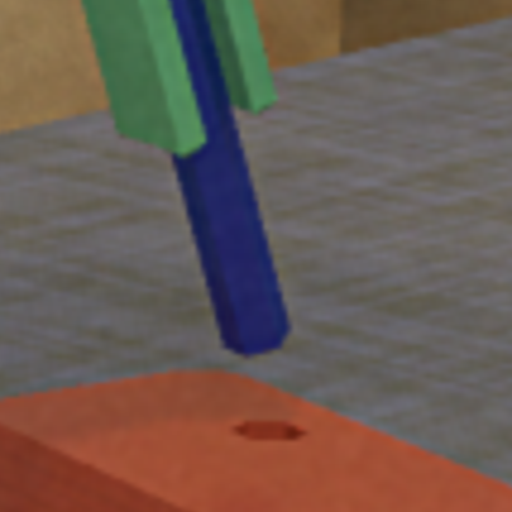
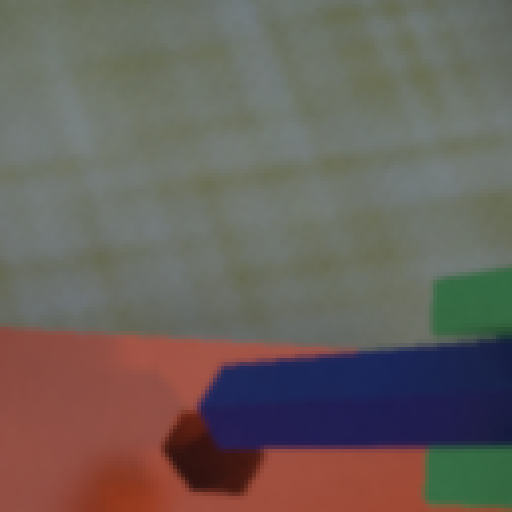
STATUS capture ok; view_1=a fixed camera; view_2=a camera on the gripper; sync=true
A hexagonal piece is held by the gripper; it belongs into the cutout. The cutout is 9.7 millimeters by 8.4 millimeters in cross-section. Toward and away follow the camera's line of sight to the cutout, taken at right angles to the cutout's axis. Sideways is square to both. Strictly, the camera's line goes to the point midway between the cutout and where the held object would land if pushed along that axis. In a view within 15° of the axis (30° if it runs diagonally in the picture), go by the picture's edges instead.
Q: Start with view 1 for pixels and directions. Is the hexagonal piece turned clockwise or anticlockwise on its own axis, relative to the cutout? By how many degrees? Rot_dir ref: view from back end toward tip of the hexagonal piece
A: Anticlockwise, 3.3°
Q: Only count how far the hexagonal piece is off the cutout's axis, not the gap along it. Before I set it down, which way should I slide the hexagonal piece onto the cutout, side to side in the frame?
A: Right
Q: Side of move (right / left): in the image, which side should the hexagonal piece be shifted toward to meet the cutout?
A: Right
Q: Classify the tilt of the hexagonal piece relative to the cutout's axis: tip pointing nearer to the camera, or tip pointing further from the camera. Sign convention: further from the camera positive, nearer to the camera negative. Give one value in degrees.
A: 14.1
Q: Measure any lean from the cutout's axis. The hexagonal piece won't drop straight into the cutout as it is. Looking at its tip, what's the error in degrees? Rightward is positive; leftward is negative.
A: +14.1°
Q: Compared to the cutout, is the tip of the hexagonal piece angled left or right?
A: Right.
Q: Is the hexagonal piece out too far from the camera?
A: Yes
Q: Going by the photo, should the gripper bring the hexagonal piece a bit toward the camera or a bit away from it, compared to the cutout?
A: A bit toward the camera, 2 mm.
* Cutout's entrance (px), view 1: [269, 430]
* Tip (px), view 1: [257, 340]
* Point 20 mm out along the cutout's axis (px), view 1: [272, 275]
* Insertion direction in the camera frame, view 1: [0.01, 0.99, 0.15]
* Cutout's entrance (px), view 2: [213, 452]
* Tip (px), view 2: [243, 407]
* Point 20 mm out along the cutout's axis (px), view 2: [340, 371]
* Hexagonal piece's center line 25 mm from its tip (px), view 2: [447, 397]
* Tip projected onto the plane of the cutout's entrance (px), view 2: [181, 448]
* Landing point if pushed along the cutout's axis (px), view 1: [256, 424]
